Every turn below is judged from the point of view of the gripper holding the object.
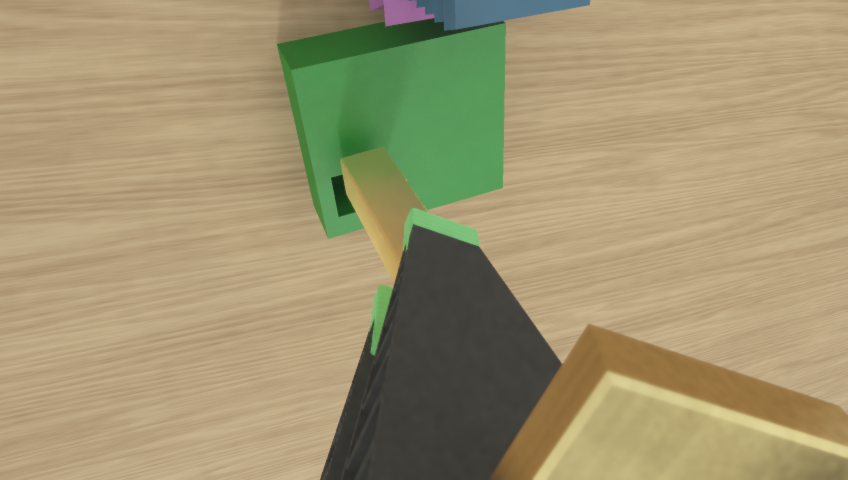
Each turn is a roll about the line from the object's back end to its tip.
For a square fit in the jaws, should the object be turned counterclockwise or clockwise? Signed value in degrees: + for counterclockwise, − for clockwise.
-28.0

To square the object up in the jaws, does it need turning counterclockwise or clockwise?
Clockwise
